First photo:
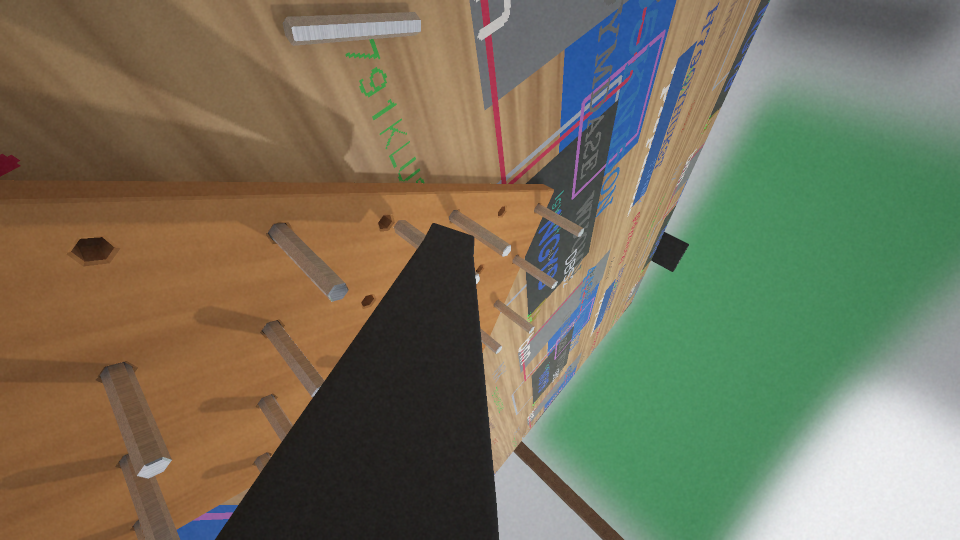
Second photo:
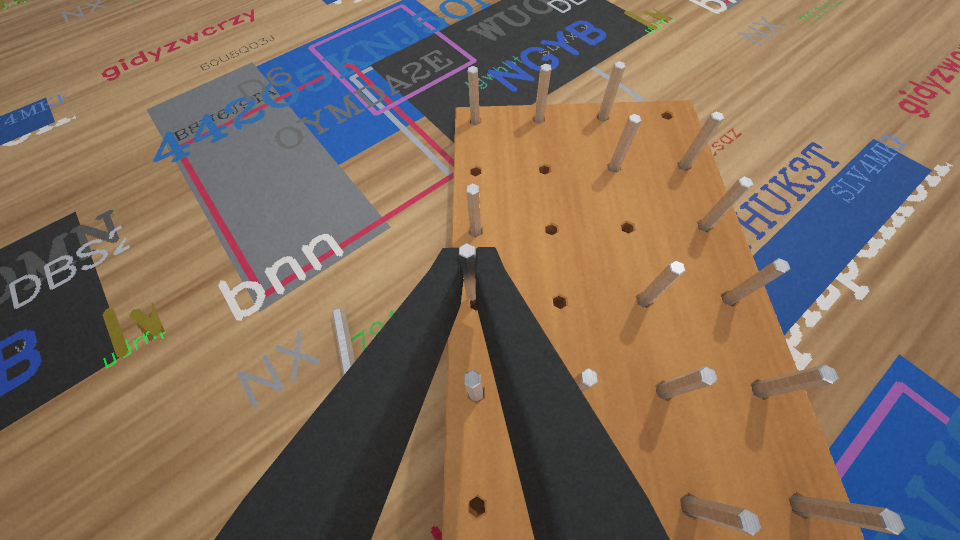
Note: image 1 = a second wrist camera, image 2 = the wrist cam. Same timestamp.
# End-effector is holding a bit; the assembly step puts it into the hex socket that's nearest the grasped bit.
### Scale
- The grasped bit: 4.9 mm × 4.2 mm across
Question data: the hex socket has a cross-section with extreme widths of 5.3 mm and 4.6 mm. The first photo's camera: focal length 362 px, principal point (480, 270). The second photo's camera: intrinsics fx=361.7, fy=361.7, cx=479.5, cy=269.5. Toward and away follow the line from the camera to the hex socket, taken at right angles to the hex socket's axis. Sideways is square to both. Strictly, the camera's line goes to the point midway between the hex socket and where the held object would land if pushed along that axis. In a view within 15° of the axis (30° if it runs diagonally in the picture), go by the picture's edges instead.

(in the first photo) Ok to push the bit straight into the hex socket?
Not yet. Shift the bit 0.2 cm toward the bottom of the picture and 0.1 cm to the near side. Then guide it straight in.
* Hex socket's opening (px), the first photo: (386, 222)
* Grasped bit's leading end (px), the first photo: (399, 225)
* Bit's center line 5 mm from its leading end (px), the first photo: (409, 233)
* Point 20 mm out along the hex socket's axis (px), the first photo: (428, 255)
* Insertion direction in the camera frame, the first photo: [-0.72, -0.52, 0.46]
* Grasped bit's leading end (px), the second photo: (472, 294)
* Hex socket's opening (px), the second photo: (475, 303)
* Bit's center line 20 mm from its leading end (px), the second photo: (469, 269)
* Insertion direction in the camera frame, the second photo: [0.03, 0.45, 0.89]
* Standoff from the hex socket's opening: 0.4 cm
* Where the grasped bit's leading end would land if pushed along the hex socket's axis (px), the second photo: (473, 299)
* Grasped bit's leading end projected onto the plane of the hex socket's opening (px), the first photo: (391, 219)

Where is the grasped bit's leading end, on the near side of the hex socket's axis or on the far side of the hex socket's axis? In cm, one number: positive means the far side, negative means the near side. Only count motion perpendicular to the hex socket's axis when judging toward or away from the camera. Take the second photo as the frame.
0.2
